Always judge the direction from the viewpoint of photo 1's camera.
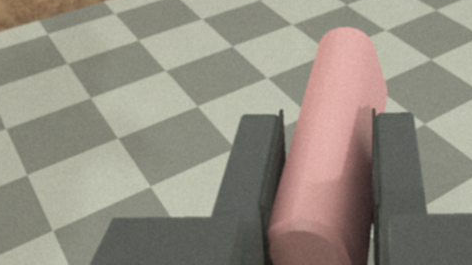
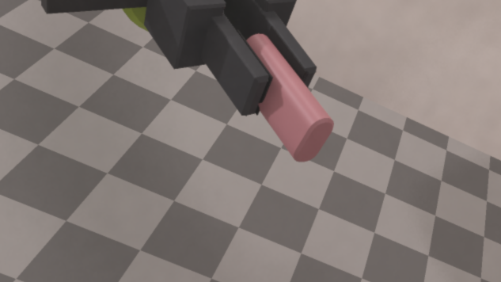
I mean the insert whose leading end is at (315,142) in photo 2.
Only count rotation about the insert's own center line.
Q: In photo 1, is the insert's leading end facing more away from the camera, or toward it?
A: away

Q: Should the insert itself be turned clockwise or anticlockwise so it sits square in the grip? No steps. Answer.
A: clockwise
